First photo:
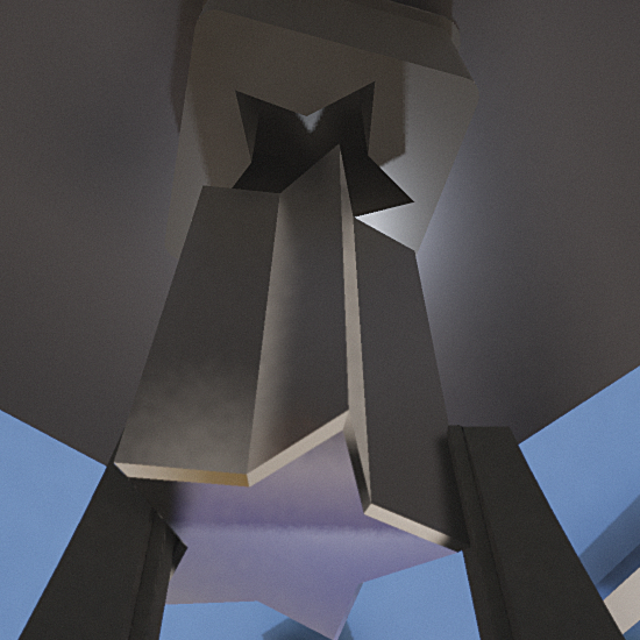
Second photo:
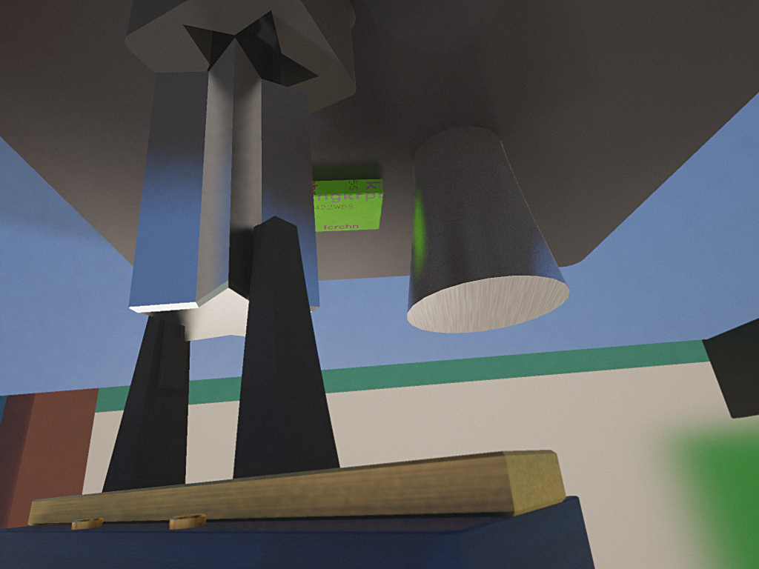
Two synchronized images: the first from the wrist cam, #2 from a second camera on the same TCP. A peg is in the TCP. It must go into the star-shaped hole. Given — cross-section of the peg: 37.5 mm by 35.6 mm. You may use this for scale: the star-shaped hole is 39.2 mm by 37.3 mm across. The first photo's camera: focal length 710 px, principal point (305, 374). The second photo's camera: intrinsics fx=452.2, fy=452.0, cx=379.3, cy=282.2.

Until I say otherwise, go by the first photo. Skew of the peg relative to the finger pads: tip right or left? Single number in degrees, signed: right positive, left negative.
+1
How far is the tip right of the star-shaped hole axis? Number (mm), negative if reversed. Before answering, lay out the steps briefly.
Tip at (300, 247), star-shaped hole at (310, 176)
Gap along the axis ≈ 17.0 mm
Pushed straight in, it lands at (302, 202)
Its miss has a component of 8.1 px left
Scale that way ≈ 5.26 px/mm
Offset = 8.1 / 5.26 = 1.5 mm
=> -1.5
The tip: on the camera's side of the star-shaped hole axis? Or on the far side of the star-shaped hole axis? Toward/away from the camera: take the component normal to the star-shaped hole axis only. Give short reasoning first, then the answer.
The first photo: tip at (300, 247), star-shaped hole at (310, 176)
The second photo: tip at (235, 98), star-shaped hole at (249, 68)
Let g be the gap along the axis, d the offset away from the first photo's camera, and s the offset to the right in the first photo
s ≈ -1.5 mm
In the first photo it looks 11.8 mm out along the axis: 0.41 g + 0.91 d + 0.01 s = 11.8
In the second photo it looks 8.0 mm out along the axis: 0.67 g - 0.44 d + 0.6 s = 8.0
Solving: g = 16.8 mm, d = 5.4 mm
=> Far side
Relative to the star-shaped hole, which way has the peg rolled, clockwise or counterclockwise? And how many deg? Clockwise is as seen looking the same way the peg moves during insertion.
Counterclockwise, 14°
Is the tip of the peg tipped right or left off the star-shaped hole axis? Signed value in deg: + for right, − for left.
+1
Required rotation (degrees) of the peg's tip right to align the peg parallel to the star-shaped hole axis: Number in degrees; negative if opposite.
-1
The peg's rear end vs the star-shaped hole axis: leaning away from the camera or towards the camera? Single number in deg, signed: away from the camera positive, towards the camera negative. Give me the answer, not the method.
-1
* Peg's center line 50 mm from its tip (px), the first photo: (289, 451)
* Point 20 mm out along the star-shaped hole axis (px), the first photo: (310, 227)
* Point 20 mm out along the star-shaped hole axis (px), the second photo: (247, 120)
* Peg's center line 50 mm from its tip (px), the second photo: (231, 262)
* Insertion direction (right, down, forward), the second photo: [-0.09, -0.91, 0.40]
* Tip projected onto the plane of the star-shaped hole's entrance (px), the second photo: (238, 54)
